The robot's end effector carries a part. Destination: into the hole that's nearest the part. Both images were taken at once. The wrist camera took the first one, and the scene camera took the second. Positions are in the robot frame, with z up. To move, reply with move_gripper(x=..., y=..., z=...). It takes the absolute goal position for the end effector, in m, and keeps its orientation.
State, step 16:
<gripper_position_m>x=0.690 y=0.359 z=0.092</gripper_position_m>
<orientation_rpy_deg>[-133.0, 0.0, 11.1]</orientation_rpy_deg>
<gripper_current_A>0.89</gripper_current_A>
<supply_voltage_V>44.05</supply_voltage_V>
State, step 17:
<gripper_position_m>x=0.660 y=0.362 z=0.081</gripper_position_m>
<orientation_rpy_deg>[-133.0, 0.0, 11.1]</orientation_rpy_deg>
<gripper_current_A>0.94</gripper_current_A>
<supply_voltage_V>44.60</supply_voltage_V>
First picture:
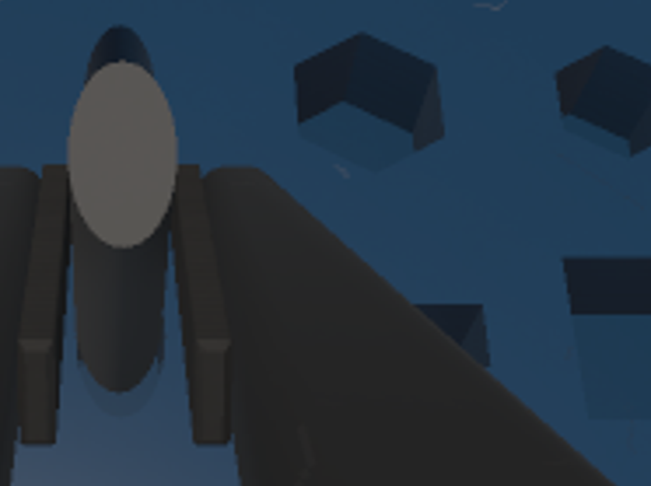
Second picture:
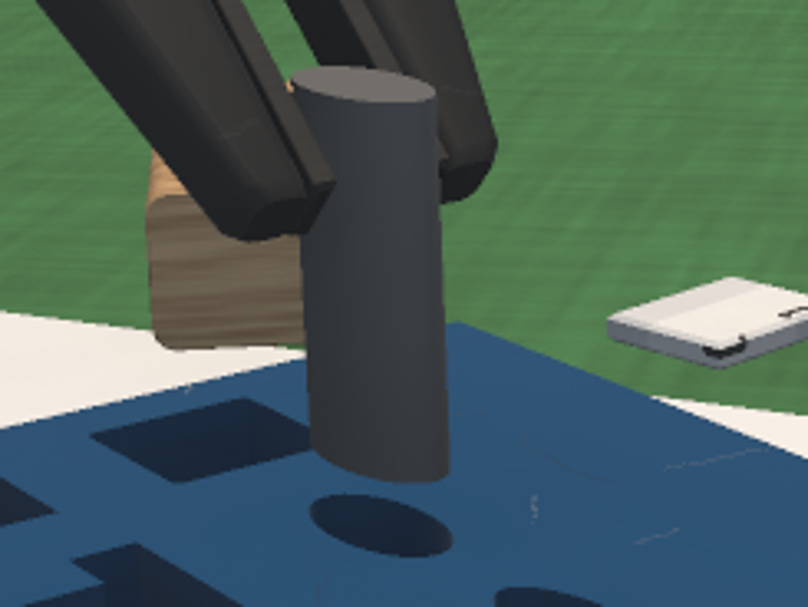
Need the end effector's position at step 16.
x=0.690 y=0.359 z=0.092
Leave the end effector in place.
move_gripper(x=0.660, y=0.362, z=0.081)
